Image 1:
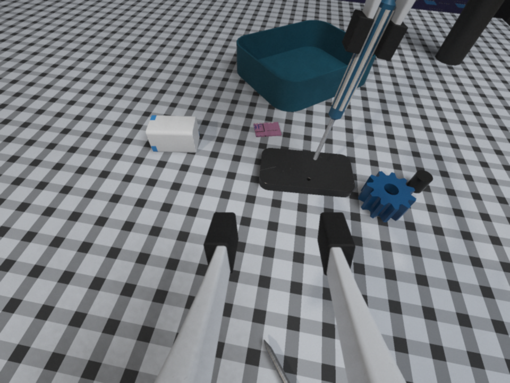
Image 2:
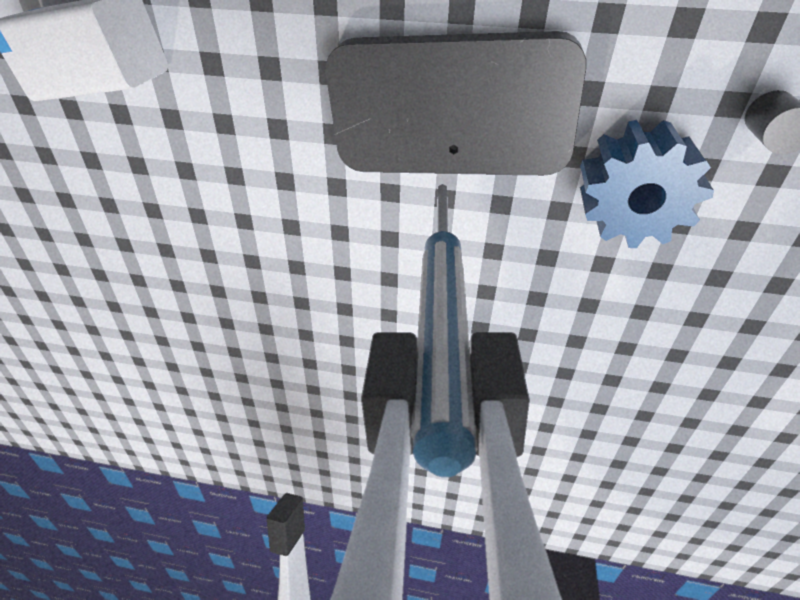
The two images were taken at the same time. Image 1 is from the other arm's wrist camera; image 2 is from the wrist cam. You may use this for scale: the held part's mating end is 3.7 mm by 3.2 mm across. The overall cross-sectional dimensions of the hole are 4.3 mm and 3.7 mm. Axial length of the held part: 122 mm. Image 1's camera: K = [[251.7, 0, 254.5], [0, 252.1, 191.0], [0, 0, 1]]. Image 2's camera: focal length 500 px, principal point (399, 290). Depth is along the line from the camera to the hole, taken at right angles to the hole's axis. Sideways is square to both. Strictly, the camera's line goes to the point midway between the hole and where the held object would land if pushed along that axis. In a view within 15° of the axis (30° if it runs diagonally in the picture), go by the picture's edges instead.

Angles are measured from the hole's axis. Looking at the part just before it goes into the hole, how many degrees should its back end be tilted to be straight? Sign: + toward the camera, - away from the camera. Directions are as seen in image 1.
+7°
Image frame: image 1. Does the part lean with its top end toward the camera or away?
away
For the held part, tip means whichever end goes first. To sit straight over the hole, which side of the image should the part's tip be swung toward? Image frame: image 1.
Right
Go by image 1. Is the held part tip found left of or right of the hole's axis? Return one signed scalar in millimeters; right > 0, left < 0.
-1
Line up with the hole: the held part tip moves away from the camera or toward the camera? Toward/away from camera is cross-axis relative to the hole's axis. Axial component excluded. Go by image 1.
Away
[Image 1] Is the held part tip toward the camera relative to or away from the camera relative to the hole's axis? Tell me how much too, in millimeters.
Toward, 2 mm
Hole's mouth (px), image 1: (308, 179)
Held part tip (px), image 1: (314, 158)
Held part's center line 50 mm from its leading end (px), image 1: (337, 110)
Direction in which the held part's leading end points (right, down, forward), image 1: [-0.17, 0.65, 0.74]
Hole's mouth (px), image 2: (453, 149)
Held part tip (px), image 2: (442, 188)
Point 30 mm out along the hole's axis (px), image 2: (445, 182)
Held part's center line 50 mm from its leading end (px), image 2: (442, 254)
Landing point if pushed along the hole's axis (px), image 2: (451, 153)
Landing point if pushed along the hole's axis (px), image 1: (307, 180)
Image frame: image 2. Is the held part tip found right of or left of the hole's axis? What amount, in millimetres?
Left, 1 mm
